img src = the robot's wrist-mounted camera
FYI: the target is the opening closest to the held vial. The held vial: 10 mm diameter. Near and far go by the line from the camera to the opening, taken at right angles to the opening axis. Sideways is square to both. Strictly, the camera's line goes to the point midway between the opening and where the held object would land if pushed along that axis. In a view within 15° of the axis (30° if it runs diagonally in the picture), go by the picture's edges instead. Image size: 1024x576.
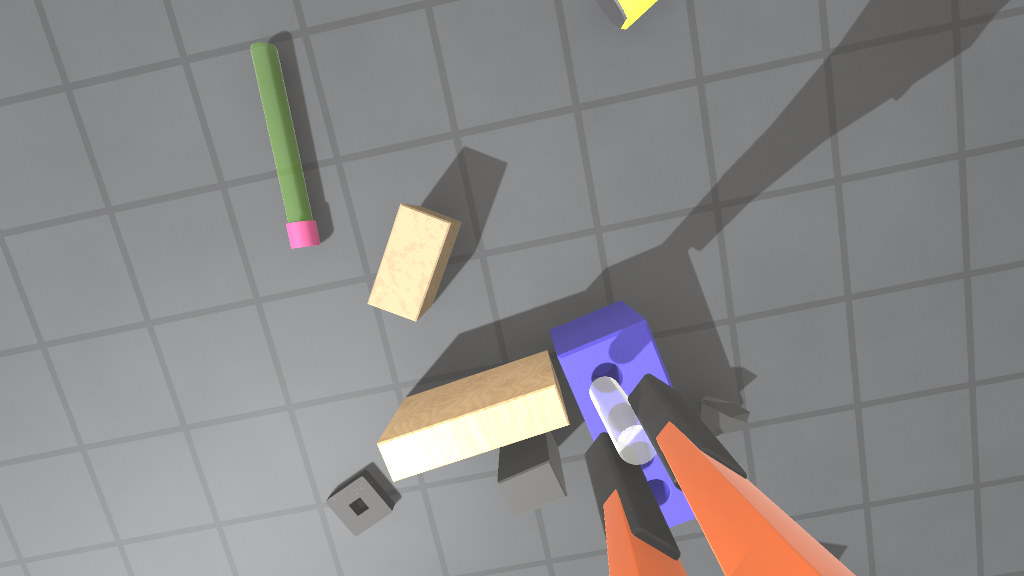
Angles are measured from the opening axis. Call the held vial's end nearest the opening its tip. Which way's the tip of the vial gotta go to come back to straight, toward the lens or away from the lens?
Toward
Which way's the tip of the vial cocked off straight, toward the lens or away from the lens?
Away
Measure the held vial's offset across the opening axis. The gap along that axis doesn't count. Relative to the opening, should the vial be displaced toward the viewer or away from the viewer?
Away from the viewer
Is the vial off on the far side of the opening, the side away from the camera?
No
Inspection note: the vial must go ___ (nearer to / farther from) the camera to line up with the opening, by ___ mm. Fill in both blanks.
Farther from, 2.0 mm
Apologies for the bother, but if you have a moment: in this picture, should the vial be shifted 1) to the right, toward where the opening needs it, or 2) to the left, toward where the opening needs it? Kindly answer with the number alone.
1
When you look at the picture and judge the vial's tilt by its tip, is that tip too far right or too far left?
The tip is too far left.
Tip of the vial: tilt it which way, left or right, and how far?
1.7° to the right
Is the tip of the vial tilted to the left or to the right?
The tip is tilted to the left.
